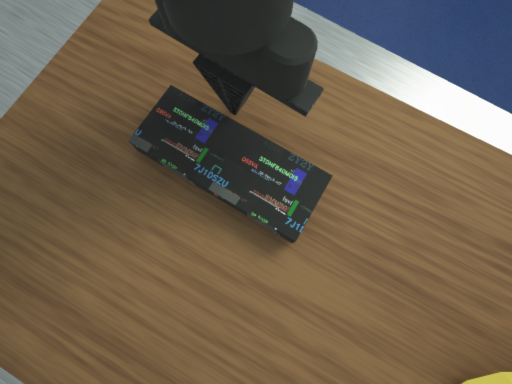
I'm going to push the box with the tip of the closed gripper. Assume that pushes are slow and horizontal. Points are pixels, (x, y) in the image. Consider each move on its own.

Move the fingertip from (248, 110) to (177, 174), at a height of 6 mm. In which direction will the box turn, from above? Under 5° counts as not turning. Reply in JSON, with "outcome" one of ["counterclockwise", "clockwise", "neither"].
{"outcome": "counterclockwise"}

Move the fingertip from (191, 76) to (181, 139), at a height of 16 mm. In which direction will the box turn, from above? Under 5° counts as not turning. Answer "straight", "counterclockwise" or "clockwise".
counterclockwise

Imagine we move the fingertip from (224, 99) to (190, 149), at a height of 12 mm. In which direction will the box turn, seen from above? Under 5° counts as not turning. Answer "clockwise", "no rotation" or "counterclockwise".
counterclockwise

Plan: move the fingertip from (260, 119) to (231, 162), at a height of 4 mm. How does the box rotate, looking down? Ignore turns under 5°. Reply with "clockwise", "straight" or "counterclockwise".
straight

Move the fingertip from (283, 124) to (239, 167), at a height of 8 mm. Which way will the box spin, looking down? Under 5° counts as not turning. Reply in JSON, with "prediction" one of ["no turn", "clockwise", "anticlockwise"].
{"prediction": "clockwise"}

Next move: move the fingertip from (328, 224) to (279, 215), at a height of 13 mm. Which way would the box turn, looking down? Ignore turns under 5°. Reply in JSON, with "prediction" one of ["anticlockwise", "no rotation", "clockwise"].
{"prediction": "clockwise"}

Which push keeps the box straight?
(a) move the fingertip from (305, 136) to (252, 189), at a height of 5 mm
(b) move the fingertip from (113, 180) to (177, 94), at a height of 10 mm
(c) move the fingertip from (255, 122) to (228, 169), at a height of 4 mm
(c)

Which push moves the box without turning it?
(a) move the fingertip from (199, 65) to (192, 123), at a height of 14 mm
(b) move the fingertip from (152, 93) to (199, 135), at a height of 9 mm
(b)

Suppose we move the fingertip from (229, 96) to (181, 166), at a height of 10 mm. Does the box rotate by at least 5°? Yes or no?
Yes

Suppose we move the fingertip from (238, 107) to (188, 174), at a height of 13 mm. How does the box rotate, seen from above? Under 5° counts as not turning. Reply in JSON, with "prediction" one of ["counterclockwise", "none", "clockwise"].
{"prediction": "counterclockwise"}
